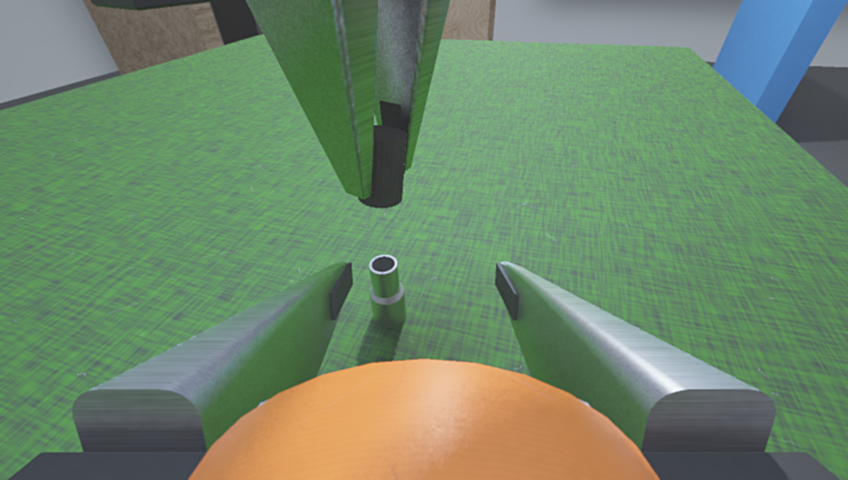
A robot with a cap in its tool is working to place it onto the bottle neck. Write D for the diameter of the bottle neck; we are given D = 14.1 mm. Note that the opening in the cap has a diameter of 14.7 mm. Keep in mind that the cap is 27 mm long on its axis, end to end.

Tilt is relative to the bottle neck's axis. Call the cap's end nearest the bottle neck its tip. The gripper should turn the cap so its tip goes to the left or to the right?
So the tip goes to the right.
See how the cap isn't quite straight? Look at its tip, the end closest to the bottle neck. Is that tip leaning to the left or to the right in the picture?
Left
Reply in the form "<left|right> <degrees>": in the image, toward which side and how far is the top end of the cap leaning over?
right 7.6
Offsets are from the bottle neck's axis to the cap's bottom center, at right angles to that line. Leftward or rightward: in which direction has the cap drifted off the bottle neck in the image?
Rightward
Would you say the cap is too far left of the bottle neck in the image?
No
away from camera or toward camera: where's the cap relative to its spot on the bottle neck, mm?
toward camera, 2 mm
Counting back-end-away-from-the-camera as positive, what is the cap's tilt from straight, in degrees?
3.3 degrees
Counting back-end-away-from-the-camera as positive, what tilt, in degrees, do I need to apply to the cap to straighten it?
-3.3 degrees
